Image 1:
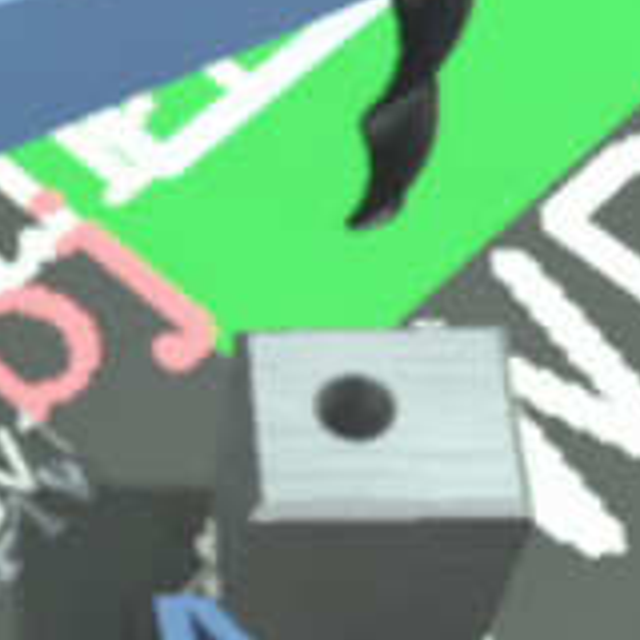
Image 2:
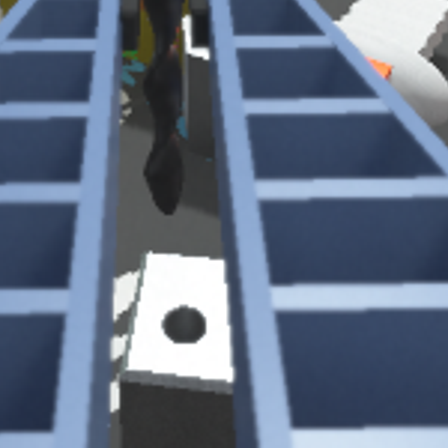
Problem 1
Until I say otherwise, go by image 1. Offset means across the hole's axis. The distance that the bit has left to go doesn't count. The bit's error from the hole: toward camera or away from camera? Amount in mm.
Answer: Away from camera, 2.4 mm.
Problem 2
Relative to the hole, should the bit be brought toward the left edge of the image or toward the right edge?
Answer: It should be brought toward the right edge.
